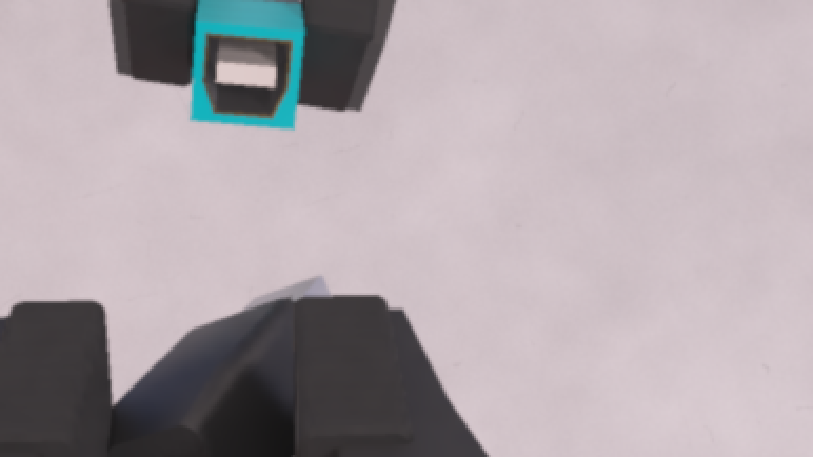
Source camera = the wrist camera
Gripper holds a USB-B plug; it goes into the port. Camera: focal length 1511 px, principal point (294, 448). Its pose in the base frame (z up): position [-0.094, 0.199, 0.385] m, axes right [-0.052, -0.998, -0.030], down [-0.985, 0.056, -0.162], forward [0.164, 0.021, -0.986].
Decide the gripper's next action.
Swing the USB-B plug's rear end 20° right, pivoting on its leading end. Twist it 31° clockwise, as seen from its rear end. Shift the USB-B plug 5 mm left and 18 mm to the near side. Then slide it straight in.
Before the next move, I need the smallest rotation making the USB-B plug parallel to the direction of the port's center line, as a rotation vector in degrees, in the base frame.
[16, -3, 12]
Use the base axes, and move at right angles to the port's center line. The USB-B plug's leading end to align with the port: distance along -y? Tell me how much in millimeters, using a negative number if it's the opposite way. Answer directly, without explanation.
-4
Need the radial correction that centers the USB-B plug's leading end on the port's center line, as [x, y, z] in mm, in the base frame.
[14.4, 4.5, 11.5]
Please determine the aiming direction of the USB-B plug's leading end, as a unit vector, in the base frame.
[0.55, -0.33, -0.77]
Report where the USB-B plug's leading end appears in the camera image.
(303, 318)
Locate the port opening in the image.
(246, 76)
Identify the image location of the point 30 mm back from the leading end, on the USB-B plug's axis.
(189, 448)
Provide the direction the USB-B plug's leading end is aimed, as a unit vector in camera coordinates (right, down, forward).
[0.32, -0.44, 0.84]
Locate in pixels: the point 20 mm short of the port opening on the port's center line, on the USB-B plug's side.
(245, 132)
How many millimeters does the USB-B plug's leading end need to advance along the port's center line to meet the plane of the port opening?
24 mm
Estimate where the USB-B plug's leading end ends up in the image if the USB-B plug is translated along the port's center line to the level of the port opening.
(297, 234)
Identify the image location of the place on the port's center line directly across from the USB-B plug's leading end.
(245, 143)
